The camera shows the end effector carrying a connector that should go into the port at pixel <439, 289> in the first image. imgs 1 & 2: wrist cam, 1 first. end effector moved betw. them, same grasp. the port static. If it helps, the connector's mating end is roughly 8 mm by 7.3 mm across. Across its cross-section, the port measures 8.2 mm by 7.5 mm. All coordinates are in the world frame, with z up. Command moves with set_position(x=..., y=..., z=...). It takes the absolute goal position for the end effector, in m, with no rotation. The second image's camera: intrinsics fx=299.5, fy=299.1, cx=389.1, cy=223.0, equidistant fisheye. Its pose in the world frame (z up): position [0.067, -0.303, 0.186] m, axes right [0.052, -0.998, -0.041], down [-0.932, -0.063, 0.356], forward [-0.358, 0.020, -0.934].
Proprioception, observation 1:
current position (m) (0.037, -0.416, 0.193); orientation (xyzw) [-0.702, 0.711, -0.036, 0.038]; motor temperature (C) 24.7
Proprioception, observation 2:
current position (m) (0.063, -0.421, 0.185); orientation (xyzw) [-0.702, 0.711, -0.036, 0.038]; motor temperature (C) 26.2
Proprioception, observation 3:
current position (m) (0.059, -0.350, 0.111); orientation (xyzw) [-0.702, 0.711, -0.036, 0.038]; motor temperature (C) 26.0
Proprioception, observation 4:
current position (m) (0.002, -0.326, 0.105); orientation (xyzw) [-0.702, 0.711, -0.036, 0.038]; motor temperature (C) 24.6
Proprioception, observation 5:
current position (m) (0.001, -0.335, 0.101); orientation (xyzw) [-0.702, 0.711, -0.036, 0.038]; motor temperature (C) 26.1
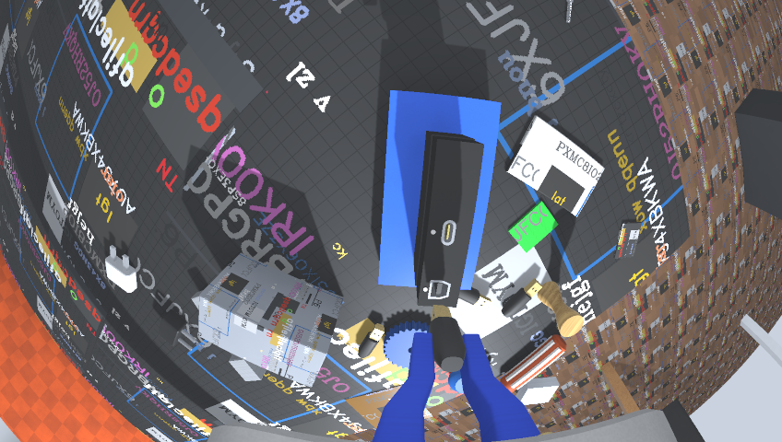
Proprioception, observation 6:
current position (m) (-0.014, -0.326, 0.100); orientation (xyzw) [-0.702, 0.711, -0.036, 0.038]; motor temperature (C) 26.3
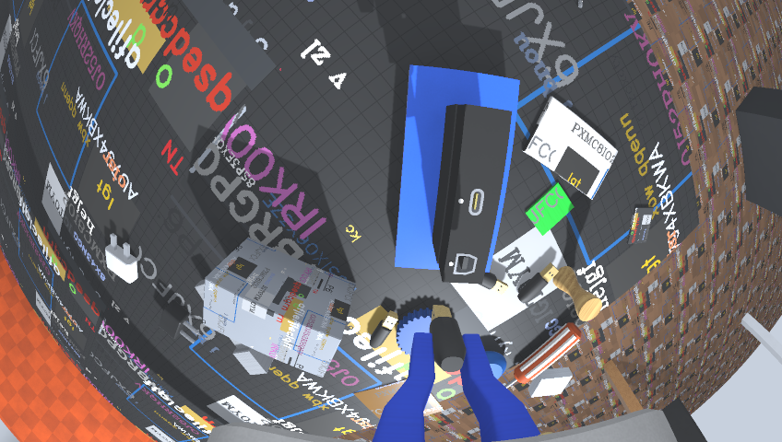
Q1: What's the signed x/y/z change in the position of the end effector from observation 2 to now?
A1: (-0.077, 0.095, -0.085)
